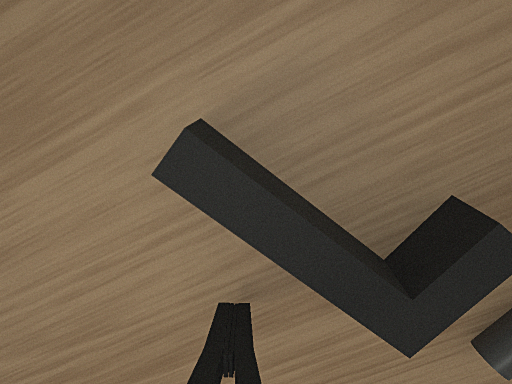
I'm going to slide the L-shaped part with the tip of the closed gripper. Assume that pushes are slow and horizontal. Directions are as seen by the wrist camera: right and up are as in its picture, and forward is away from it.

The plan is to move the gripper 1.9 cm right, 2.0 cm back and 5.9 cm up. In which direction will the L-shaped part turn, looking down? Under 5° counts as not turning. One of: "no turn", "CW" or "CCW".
CW
